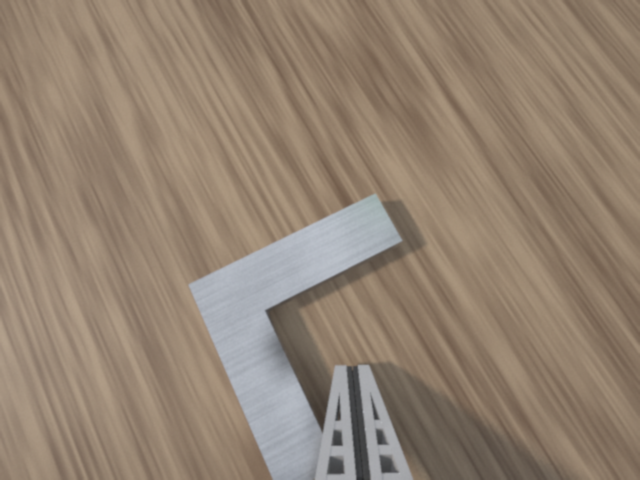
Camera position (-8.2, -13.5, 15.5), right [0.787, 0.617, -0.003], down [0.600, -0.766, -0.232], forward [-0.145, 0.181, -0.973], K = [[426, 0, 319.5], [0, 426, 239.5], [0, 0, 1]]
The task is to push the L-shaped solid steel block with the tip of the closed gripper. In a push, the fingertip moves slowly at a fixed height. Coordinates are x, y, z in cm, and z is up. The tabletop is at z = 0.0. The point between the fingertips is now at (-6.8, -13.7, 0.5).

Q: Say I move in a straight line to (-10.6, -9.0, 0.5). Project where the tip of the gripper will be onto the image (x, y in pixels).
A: (344, 202)

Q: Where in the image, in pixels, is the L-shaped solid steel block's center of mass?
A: (287, 318)

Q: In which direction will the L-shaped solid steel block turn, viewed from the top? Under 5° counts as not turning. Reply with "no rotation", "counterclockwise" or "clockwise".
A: counterclockwise

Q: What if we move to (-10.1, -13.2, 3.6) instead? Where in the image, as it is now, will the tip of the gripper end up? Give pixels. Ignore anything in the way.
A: (275, 291)

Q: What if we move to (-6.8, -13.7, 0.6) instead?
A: (351, 373)

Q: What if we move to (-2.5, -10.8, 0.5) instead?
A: (504, 385)

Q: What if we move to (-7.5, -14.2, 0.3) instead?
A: (323, 371)
